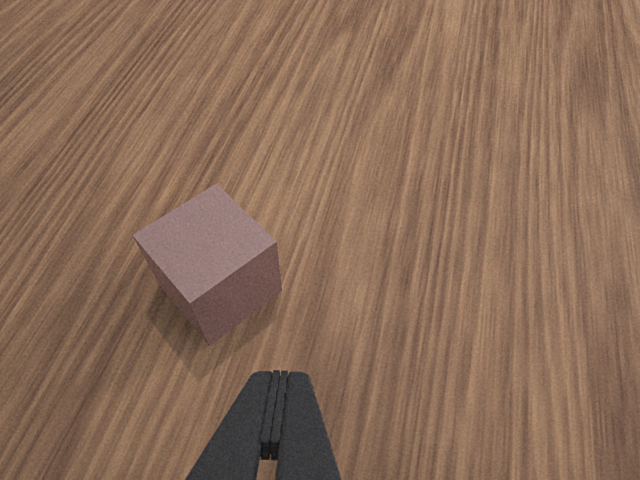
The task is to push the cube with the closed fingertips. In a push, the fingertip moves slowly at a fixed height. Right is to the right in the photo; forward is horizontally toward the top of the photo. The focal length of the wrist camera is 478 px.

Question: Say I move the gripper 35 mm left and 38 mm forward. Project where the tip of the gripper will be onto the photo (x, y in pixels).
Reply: (177, 261)

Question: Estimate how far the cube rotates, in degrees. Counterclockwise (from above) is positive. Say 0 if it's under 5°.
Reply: -49
